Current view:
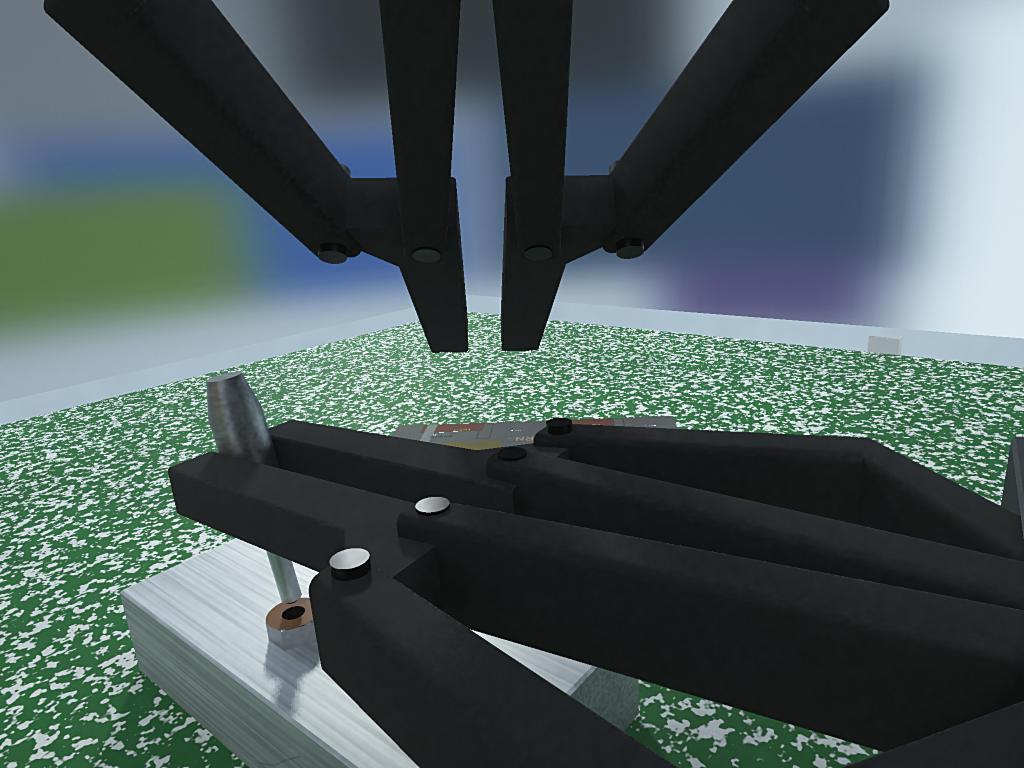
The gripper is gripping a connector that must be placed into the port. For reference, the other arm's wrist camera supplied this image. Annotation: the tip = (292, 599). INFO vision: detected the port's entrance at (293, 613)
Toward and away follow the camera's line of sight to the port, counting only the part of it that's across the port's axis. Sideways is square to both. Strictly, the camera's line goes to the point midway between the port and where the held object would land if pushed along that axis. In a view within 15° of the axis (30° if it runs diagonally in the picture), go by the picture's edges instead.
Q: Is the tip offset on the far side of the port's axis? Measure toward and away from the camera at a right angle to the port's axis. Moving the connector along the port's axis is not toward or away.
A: yes
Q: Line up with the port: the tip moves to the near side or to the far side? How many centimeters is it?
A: near side, 0.21 cm
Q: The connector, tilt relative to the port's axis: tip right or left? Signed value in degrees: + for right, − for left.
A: +5.8
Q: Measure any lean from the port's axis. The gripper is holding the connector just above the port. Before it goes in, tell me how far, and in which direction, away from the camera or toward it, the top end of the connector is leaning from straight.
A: 3.4 degrees, away from the camera
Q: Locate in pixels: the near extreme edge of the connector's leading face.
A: (293, 603)
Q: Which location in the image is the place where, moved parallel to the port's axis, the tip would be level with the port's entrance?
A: (293, 607)
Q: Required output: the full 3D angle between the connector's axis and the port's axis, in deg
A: 6.7 deg
